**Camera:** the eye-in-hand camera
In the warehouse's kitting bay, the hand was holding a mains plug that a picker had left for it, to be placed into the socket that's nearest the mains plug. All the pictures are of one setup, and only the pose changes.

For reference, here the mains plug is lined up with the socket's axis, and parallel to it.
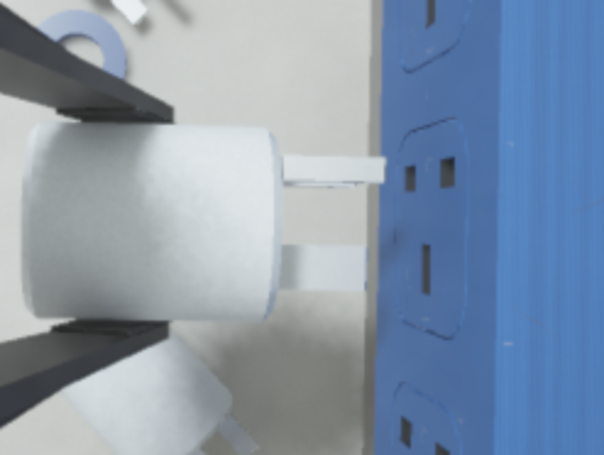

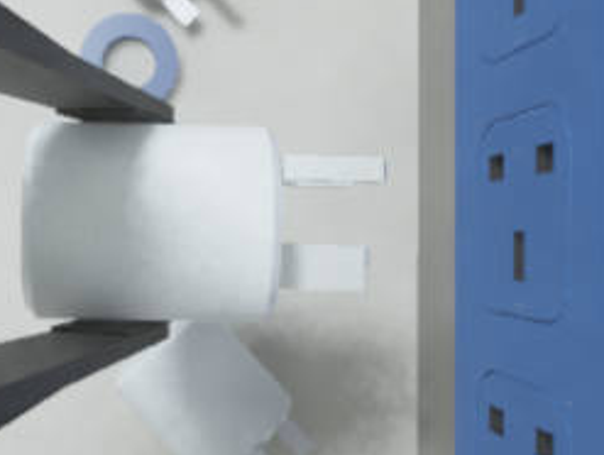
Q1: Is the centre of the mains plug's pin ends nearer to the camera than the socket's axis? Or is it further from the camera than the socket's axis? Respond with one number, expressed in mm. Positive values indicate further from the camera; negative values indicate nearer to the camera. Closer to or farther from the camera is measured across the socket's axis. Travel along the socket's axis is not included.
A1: -0.1
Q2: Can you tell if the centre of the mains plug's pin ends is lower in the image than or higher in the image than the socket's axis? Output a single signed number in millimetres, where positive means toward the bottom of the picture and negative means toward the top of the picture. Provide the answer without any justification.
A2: 2.4
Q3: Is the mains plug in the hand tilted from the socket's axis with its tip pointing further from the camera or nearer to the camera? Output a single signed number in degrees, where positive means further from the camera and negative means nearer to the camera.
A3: 0
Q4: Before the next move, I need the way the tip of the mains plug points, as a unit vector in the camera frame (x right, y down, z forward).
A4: [1.00, 0.02, 0.06]
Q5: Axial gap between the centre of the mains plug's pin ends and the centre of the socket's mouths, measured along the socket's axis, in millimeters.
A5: 28.4 mm

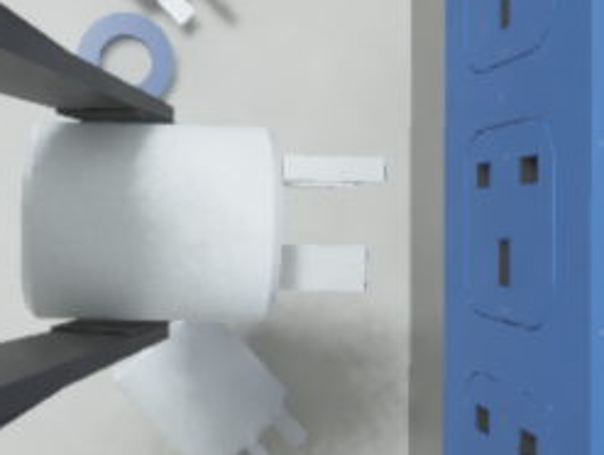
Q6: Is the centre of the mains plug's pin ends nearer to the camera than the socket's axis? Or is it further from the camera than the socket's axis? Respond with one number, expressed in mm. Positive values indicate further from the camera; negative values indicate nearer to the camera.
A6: -5.7
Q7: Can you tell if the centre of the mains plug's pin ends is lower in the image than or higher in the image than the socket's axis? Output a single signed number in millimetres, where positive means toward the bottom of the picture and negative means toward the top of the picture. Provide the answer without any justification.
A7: 0.9
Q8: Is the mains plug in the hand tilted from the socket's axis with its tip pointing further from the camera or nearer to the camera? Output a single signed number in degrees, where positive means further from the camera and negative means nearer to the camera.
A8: 0
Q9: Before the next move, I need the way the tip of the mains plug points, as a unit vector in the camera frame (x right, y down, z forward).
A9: [1.00, 0.02, 0.06]
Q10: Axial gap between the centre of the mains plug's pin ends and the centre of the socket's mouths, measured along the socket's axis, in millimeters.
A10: 28.0 mm

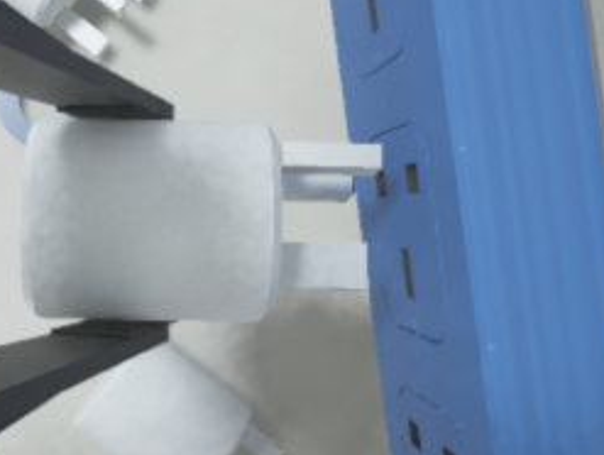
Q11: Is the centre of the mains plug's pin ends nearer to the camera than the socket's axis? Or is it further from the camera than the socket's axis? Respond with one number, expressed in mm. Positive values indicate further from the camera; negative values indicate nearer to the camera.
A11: -0.4
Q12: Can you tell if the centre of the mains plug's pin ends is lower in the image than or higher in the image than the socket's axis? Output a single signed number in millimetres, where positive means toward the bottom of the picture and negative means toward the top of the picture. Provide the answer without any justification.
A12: -2.0
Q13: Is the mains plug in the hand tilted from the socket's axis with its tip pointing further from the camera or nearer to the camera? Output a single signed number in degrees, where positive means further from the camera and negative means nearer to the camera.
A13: 1
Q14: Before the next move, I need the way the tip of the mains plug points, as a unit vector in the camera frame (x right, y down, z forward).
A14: [1.00, 0.02, 0.06]
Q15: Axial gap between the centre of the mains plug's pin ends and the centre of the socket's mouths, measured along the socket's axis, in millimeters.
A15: 6.6 mm

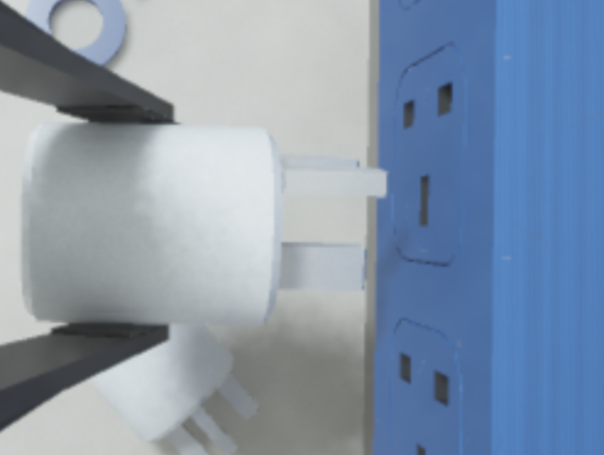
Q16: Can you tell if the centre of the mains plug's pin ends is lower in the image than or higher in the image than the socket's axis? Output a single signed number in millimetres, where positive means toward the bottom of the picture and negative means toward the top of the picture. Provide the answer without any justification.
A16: 12.4
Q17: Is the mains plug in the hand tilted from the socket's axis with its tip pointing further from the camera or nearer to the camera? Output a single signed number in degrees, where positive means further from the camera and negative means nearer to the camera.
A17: 0
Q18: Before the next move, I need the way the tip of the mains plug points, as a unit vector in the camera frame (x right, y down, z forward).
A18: [1.00, 0.02, 0.06]
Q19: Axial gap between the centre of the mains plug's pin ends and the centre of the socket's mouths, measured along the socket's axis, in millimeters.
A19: 10.6 mm

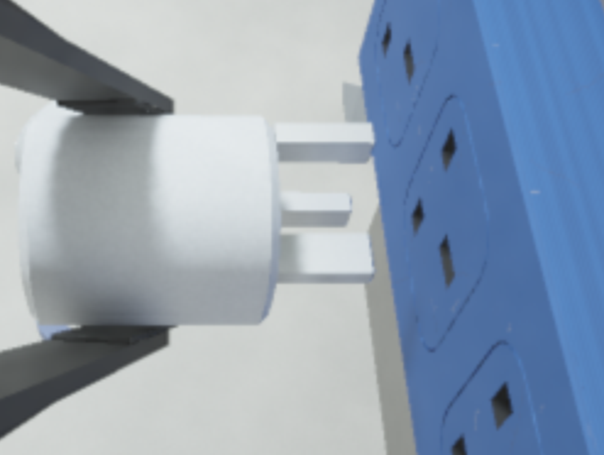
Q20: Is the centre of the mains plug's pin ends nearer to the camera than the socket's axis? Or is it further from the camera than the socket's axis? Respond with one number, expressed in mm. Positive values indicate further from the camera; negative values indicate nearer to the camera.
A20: -3.5
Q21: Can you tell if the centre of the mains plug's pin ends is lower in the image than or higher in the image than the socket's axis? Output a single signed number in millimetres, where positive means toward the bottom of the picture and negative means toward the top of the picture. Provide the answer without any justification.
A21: -0.5
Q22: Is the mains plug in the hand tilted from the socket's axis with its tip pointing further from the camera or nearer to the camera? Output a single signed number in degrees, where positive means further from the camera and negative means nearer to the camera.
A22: -1
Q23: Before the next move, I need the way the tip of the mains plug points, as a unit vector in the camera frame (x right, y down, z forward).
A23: [1.00, 0.00, 0.05]
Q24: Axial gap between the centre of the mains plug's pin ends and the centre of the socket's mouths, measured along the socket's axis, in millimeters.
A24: 14.8 mm

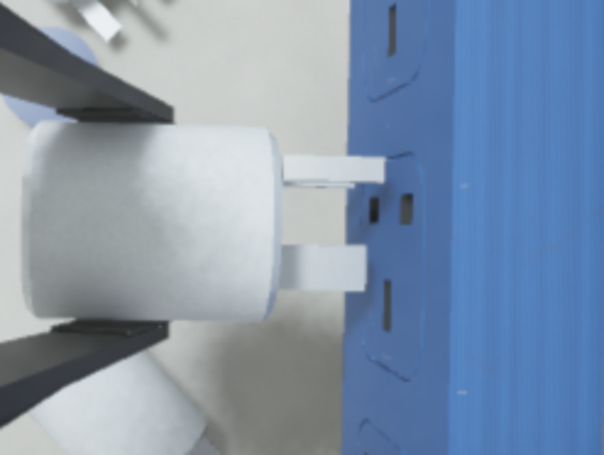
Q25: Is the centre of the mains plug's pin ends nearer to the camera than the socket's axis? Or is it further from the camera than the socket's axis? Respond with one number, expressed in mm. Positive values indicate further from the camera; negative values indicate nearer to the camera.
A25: 3.8
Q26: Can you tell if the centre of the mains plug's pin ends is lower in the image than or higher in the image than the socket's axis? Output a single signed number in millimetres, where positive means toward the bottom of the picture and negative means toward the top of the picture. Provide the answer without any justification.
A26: -6.5
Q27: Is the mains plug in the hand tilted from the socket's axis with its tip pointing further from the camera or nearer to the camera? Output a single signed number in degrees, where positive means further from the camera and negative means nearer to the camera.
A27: 0
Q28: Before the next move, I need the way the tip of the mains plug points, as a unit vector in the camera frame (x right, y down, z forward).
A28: [1.00, 0.02, 0.06]
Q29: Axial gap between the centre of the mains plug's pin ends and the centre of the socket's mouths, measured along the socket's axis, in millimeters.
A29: 3.1 mm

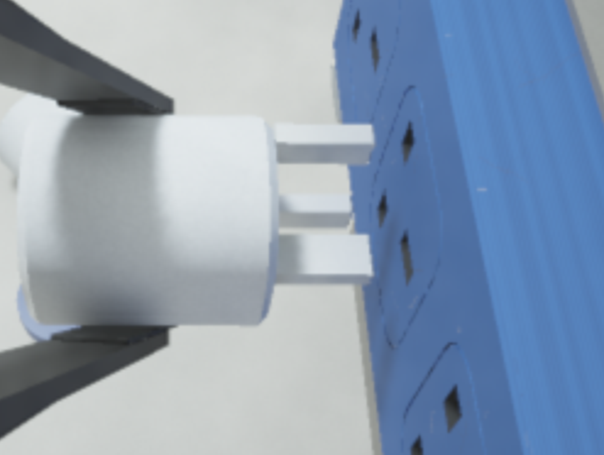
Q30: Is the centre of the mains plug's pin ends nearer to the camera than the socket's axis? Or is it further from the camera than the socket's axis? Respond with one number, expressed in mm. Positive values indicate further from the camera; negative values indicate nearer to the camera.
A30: -0.1
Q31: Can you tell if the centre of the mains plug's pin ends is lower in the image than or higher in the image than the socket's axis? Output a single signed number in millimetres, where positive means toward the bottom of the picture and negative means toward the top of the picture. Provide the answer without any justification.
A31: 0.5
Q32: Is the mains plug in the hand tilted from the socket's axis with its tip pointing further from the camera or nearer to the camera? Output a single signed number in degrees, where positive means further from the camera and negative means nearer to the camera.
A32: 0
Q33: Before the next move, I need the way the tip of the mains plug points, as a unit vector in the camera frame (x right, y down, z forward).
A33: [1.00, 0.01, 0.04]
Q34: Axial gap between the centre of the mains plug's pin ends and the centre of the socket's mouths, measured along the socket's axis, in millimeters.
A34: 6.4 mm
